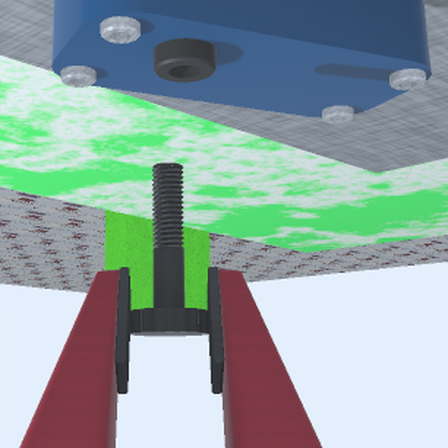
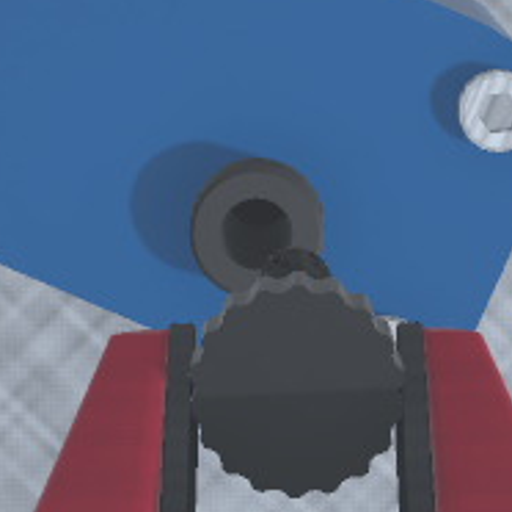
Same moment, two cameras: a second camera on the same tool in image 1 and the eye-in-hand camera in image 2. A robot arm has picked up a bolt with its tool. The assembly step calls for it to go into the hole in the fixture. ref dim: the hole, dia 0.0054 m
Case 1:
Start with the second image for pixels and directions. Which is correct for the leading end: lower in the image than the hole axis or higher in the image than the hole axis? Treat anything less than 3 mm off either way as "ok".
ok
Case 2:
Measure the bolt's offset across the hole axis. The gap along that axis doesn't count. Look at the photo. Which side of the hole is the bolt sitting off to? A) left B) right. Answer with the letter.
B
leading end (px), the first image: (167, 166)
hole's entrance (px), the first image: (184, 71)
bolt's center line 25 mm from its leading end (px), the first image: (169, 327)
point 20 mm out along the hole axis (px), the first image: (186, 191)
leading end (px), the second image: (295, 282)
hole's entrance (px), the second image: (256, 234)
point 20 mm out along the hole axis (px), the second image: (251, 298)
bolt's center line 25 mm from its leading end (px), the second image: (296, 387)
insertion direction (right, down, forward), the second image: [0.02, -0.13, 0.99]
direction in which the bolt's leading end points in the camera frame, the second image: [0.02, -0.13, 0.99]
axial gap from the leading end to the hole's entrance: 15.9 mm
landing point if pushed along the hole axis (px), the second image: (295, 232)
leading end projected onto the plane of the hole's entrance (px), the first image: (167, 72)
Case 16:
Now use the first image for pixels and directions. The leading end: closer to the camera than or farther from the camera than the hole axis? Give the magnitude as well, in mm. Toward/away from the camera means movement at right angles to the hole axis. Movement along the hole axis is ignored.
farther, 0.1 mm
